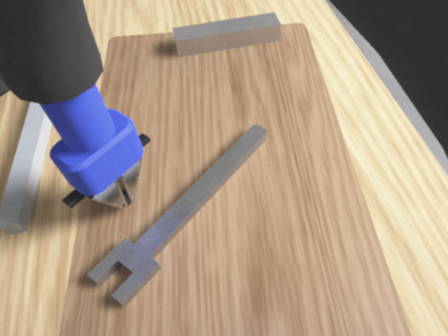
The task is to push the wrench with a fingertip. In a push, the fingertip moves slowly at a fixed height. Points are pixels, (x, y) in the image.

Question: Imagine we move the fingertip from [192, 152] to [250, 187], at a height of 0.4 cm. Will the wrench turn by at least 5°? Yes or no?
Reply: Yes
